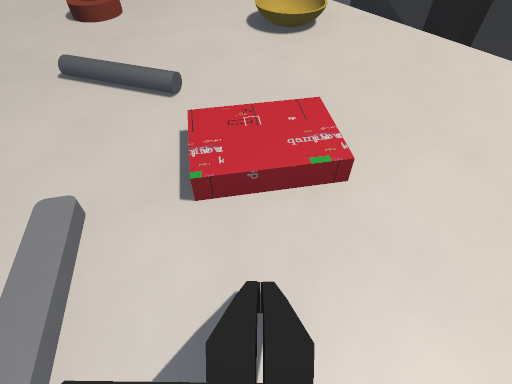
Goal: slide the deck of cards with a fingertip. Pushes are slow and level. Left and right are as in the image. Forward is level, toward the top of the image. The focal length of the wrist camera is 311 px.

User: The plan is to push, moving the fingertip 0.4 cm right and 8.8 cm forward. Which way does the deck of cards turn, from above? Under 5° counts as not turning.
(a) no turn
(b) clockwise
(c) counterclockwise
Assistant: a

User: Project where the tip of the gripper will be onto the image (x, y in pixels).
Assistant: (265, 162)

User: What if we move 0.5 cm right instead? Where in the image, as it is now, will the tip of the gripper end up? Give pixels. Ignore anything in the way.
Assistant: (271, 289)

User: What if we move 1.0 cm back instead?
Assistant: (260, 311)
